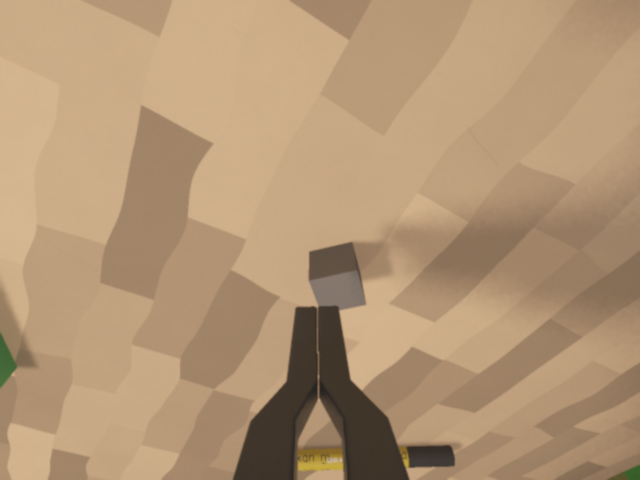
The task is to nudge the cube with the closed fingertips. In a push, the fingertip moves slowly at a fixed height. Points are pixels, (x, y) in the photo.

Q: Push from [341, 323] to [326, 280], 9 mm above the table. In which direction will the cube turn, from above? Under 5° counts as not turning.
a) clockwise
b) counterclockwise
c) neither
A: a
